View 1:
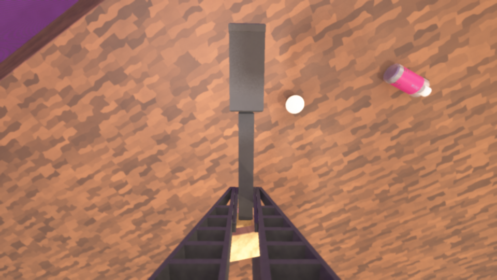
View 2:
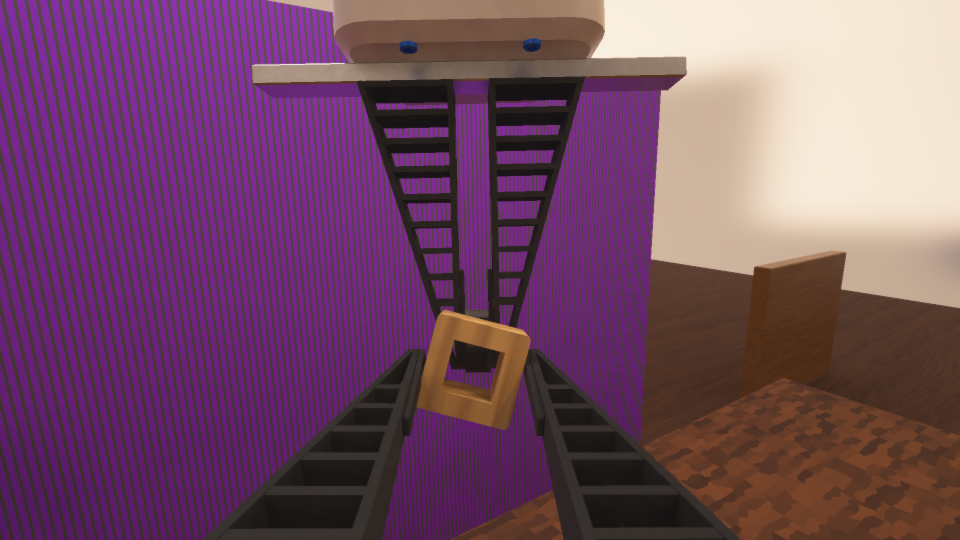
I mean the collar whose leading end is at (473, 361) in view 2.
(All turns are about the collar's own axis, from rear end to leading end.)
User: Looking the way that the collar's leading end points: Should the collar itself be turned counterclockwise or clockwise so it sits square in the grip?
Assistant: Counterclockwise
